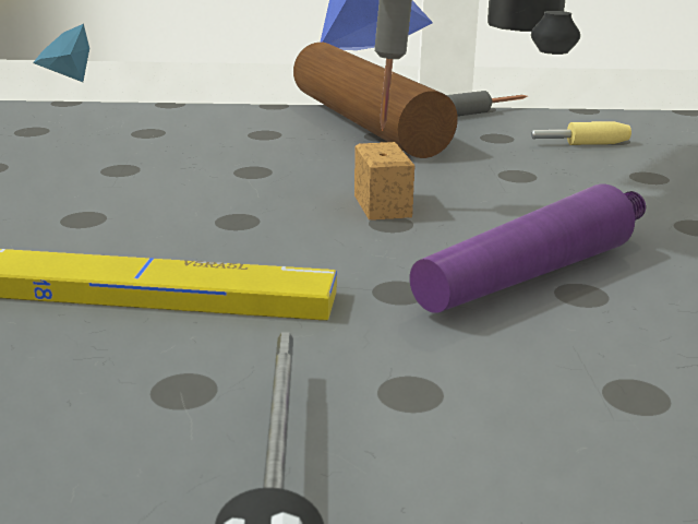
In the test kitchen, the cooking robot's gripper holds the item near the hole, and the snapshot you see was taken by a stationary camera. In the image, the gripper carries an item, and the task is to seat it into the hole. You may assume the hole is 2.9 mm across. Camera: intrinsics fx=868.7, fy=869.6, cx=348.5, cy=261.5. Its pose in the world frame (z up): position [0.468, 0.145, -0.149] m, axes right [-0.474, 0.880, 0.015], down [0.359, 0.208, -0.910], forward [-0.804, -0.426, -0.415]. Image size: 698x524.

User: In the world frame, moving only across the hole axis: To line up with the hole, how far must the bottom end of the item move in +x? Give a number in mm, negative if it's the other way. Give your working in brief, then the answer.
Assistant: Move right ≈ 0.7 mm, along [-0.43, 0.90, 0.00]
Move away from the camera ≈ -3.9 mm, along [-0.90, -0.43, 0.00]
x: 0.7 × -0.43 + -3.9 × -0.9 = 3.2 mm
=> 3.2
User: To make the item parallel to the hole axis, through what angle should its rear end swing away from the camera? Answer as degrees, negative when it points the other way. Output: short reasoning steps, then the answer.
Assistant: Bottom at (382, 130)
30 mm back along its center line: (391, 43)
If it were straight, that would be at (385, 44)
The difference has a component of 1.5 px away from the camera
At about 0.55 px/mm, that's 1.5 / 0.55 = 2.7 mm
Its rear end leans asin(2.7 / 30) = 5° that way, so its bottom points towards the camera
=> -5
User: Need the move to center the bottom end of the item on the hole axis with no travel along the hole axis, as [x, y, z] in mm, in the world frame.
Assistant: [3.2, 2.3, 0.0]
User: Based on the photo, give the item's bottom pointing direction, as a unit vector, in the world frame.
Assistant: [0.12, -0.02, -0.99]
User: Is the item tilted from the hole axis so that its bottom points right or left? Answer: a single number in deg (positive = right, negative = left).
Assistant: -4
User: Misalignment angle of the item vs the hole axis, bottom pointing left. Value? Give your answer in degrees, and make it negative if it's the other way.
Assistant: 4
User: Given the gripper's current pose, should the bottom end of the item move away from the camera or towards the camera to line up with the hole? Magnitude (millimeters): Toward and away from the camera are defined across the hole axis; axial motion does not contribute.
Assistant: 3.9 mm towards
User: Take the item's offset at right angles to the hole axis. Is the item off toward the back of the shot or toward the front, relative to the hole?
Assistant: Toward the back
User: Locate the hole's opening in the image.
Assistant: (383, 154)
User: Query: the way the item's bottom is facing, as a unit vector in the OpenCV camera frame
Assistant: [-0.09, 0.94, 0.33]
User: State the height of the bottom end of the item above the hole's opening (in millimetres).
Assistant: 7.6
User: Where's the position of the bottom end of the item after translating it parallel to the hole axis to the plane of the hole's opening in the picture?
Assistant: (381, 151)
